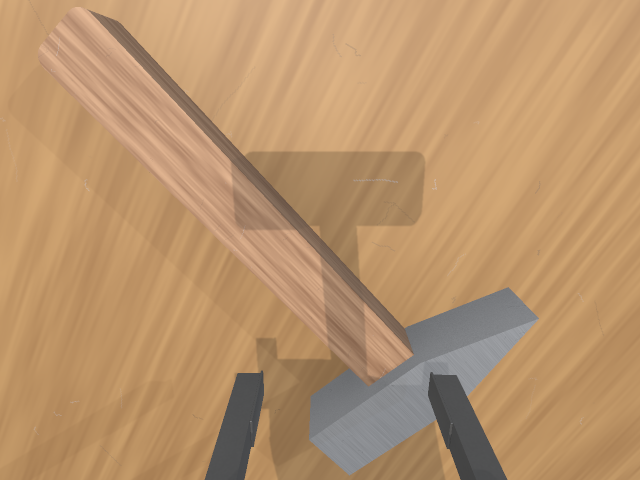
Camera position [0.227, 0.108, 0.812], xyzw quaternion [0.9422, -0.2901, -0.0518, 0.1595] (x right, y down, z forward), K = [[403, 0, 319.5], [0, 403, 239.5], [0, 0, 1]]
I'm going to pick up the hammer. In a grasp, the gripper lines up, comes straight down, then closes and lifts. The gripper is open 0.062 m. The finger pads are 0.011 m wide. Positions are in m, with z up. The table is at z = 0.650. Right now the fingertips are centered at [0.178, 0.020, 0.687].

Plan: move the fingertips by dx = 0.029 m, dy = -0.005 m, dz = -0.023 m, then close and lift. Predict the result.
A finger hits the hammer on the way in.

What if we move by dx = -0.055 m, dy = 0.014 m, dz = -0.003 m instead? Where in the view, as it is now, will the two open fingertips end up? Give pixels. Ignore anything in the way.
[132, 415] and [287, 417]
